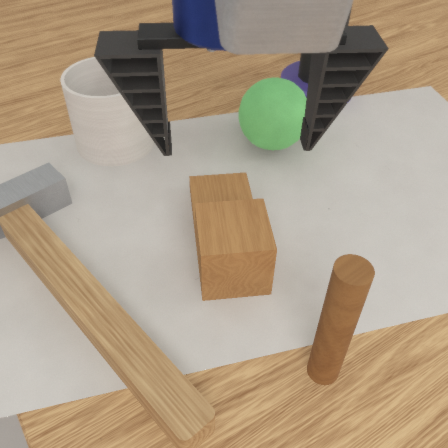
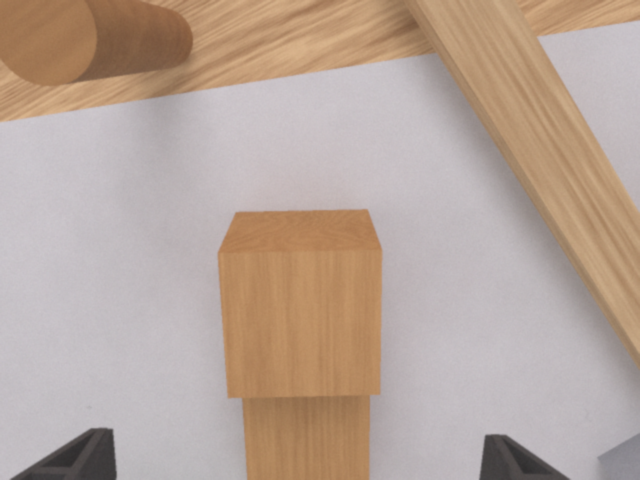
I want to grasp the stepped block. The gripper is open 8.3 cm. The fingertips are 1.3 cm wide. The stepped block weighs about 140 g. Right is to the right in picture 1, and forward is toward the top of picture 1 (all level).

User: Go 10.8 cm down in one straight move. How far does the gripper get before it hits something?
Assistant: All the way
